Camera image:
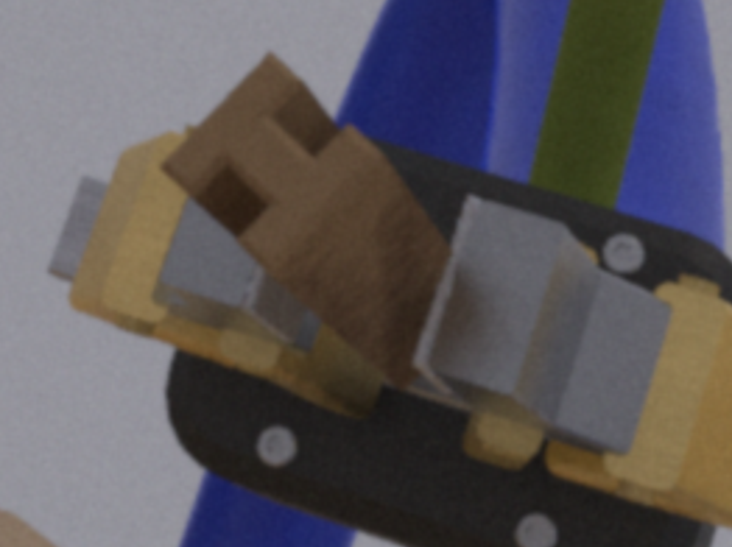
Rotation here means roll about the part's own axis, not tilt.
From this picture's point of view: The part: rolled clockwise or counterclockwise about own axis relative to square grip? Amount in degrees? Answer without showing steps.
Clockwise, 25°
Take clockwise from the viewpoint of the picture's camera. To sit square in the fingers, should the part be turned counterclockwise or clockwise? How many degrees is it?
Counterclockwise, 25°
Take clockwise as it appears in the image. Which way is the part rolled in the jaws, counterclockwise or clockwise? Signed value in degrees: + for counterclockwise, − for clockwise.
-25
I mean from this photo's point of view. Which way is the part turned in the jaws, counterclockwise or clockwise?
Clockwise
